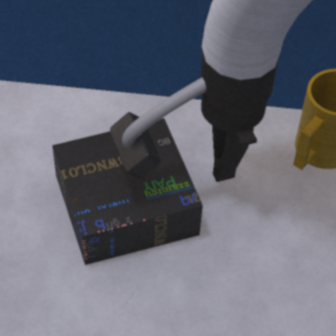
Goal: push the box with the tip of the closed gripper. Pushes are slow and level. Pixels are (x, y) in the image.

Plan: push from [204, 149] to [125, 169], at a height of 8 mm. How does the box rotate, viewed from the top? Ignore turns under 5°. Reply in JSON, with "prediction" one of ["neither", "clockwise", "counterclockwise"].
{"prediction": "counterclockwise"}
